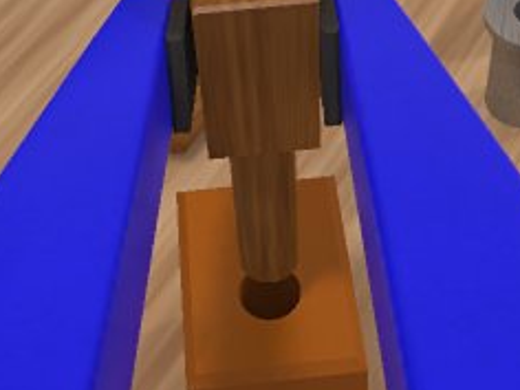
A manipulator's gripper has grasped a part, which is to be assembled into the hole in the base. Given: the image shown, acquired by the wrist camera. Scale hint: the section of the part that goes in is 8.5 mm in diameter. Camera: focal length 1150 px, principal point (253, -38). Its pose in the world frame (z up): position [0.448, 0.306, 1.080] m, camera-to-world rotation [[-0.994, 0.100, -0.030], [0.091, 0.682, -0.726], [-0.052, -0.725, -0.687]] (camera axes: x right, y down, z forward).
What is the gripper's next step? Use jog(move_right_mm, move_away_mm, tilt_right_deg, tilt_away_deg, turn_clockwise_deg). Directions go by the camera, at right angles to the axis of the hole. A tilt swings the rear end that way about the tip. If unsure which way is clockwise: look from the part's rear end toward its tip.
jog(-0.3, 0.0, 0, 0, 0)
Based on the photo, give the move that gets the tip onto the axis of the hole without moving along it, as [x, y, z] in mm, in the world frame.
[0.3, 0.0, 0.0]
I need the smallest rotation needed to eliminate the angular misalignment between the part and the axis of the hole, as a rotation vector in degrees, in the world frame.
[0, 0, 0]
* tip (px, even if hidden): (269, 259)
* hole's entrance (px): (269, 291)
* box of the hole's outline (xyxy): [238, 264, 301, 320]
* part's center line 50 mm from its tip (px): (253, 15)
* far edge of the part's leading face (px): (267, 239)
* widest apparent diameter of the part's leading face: 46 px
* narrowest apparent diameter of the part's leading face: 40 px
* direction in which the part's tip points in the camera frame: [0.05, 0.72, 0.69]
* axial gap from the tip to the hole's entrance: 8.7 mm
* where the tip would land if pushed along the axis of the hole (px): (271, 291)
